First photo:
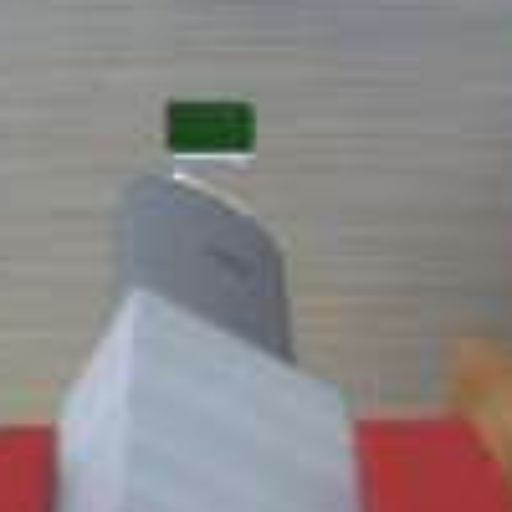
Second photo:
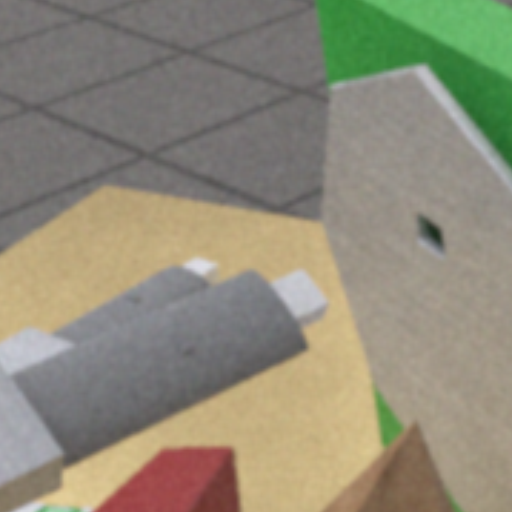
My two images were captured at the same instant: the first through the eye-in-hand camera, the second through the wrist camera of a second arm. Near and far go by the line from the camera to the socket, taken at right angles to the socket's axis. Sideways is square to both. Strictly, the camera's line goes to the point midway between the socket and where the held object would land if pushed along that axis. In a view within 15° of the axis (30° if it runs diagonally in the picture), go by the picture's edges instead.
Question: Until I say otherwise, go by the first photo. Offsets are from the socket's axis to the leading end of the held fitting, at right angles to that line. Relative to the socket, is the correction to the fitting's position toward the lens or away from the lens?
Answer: Toward the lens

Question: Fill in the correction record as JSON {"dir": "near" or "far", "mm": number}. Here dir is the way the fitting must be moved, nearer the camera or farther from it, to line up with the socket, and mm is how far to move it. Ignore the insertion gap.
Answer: {"dir": "near", "mm": 0.9}

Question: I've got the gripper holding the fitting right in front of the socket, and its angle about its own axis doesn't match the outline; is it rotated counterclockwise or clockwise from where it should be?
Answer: It's rotated 31° clockwise from where it should be.

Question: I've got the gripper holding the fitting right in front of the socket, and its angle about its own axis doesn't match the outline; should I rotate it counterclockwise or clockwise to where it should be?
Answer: Rotate it 31° counterclockwise.

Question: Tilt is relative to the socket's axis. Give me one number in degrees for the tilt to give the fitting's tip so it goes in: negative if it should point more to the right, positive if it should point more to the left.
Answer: -7°

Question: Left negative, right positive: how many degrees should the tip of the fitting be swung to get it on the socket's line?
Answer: 7°
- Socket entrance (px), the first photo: (209, 129)
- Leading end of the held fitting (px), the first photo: (201, 209)
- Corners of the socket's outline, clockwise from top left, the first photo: (166, 102), (251, 103), (252, 156), (167, 154)
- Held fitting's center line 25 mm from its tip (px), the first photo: (202, 308)
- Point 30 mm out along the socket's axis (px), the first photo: (166, 219)
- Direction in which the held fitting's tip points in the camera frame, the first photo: [-0.03, -0.31, 0.95]
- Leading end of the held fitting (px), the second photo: (313, 293)
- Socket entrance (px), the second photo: (429, 235)
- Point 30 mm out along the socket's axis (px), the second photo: (247, 300)
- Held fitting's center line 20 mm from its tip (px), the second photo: (191, 350)
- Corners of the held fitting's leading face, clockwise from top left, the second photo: (302, 268), (329, 303), (325, 318), (298, 283)
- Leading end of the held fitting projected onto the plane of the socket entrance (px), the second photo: (436, 249)
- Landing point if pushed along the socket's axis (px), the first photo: (226, 148)

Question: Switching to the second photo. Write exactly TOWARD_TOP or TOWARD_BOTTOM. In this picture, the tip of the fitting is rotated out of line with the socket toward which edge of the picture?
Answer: TOWARD_TOP

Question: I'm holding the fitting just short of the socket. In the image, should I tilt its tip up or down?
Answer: Down

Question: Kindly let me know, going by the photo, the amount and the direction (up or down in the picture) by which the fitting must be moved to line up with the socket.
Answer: Up, 2.3 mm

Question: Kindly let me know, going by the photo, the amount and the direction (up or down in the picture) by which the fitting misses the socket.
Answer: Down, 2.3 mm
